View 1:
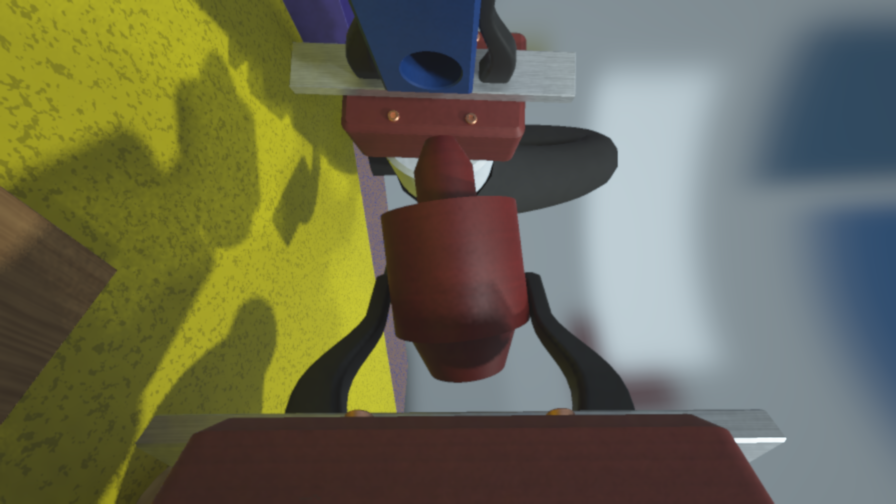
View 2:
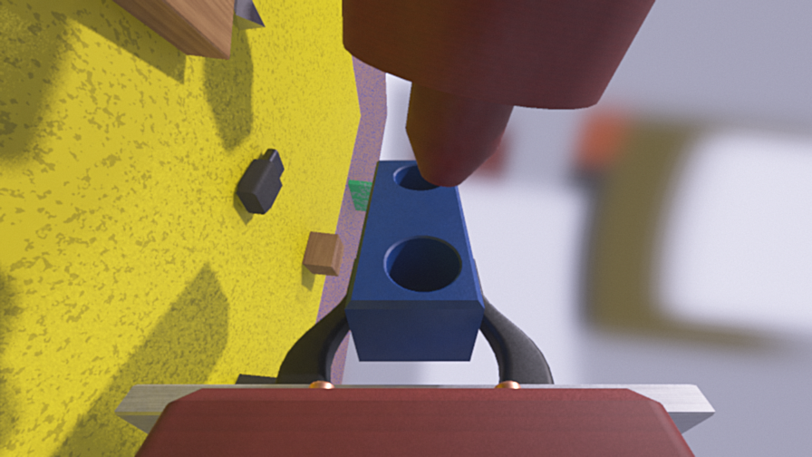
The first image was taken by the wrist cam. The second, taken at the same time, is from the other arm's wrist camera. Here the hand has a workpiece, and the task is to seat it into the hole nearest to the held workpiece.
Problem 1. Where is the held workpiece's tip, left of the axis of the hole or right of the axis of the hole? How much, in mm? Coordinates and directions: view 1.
4 mm right

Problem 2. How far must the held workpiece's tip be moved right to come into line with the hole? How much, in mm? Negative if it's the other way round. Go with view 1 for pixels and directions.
-4

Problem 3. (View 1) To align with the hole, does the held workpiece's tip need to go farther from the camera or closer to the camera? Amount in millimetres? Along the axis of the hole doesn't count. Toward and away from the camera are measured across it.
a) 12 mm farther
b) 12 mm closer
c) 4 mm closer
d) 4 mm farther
d

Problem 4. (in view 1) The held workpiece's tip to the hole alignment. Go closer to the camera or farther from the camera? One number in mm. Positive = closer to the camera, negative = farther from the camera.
-4

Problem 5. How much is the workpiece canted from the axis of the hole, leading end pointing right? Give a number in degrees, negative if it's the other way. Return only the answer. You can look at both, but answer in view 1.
-9

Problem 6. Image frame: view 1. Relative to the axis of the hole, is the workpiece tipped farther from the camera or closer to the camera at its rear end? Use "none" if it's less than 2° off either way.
none

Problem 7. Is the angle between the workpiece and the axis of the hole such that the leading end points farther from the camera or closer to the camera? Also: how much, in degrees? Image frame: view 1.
1° closer

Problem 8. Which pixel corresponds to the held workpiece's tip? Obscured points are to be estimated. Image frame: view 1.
(439, 141)

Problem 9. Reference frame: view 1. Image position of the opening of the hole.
(431, 72)

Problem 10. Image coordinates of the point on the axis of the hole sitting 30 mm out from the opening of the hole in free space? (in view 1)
(428, 162)

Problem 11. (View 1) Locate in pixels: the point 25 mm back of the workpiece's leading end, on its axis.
(449, 218)

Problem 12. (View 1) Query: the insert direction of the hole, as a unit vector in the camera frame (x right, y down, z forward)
[0.03, -1.00, 0.02]

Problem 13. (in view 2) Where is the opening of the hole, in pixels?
(422, 261)

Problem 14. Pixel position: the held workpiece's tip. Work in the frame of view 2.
(442, 174)

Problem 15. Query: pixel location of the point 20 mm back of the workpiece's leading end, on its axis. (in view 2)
(466, 76)

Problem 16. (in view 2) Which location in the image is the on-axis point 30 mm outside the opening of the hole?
(425, 158)

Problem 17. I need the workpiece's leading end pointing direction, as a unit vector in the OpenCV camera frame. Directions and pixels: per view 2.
[-0.16, 0.73, 0.66]

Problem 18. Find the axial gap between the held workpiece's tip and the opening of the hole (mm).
24

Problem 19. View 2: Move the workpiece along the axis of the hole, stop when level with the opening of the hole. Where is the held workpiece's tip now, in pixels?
(436, 251)

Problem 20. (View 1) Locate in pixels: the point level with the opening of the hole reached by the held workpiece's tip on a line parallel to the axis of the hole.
(442, 66)

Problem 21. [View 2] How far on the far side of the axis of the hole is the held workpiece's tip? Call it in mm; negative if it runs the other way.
4
